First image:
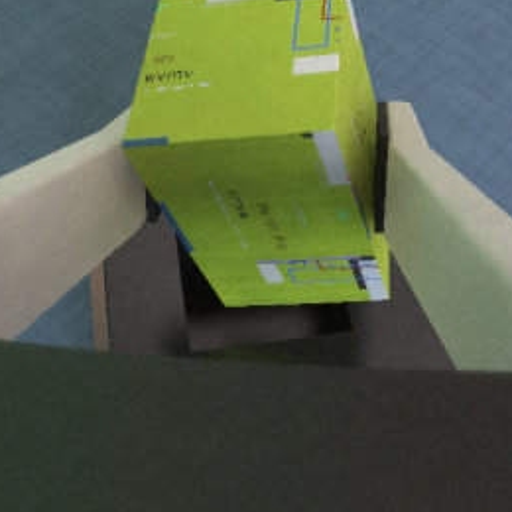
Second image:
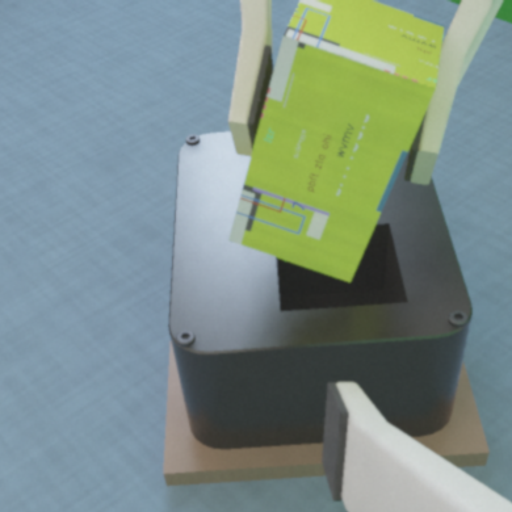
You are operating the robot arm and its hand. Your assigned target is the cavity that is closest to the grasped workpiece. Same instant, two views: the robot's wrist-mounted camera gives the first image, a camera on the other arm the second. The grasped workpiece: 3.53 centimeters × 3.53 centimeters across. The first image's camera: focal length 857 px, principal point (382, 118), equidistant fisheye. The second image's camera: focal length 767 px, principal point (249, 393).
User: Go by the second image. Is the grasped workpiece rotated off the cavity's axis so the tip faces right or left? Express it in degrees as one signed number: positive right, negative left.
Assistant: -17
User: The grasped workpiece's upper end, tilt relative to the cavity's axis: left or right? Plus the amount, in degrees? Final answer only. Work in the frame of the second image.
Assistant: 17 deg right
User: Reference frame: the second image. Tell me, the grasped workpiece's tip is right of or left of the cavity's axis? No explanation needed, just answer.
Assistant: left
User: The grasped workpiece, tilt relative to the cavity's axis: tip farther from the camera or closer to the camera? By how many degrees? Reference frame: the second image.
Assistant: 1 deg closer
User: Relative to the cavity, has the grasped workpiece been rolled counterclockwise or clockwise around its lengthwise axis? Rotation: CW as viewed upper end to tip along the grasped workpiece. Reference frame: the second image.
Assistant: clockwise
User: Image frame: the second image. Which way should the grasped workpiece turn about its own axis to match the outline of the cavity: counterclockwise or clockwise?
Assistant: counterclockwise
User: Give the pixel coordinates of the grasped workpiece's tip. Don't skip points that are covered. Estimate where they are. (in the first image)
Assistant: (310, 232)
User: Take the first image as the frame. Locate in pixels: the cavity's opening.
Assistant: (259, 272)
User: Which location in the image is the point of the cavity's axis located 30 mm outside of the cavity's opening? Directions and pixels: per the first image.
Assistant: (264, 195)
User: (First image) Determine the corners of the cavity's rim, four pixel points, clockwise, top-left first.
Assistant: (172, 216), (320, 201), (353, 330), (190, 351)
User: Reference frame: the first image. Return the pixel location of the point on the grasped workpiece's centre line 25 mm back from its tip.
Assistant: (282, 167)
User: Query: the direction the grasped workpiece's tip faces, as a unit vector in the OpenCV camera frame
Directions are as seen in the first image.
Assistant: [0.15, 0.62, 0.77]
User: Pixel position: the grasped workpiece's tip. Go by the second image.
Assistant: (300, 225)
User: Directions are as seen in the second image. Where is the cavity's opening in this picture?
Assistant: (337, 265)
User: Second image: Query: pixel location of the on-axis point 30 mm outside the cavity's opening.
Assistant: (338, 180)
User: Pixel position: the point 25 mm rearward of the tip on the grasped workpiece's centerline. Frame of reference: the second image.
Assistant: (326, 151)
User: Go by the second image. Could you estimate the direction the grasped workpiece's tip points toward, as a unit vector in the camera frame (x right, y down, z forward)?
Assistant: [-0.23, 0.63, 0.74]
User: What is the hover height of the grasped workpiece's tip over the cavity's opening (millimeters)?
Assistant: 15.4
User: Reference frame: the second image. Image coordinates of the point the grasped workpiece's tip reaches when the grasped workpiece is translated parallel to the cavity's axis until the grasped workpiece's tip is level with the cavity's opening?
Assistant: (301, 266)
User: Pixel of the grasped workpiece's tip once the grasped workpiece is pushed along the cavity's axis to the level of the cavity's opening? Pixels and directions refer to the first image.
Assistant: (305, 269)
